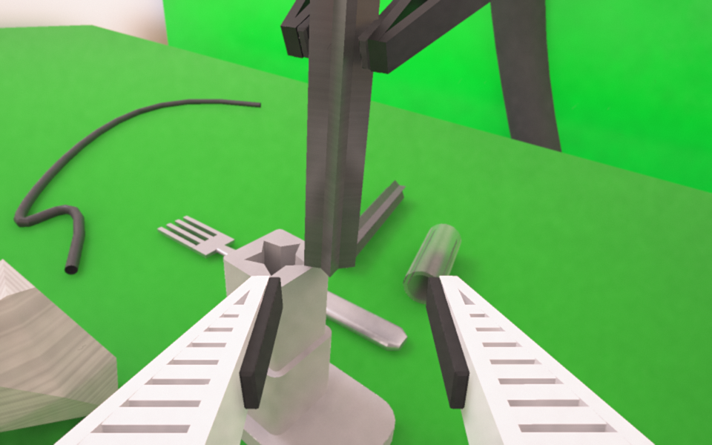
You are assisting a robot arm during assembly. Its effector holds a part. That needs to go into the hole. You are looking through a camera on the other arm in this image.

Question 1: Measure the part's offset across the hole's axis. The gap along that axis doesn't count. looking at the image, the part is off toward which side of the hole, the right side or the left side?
the right side

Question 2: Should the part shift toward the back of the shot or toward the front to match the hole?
Toward the back

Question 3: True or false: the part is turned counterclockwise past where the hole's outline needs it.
True

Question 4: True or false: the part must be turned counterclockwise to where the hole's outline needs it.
False

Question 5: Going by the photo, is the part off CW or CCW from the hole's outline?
It's off 6° CCW.
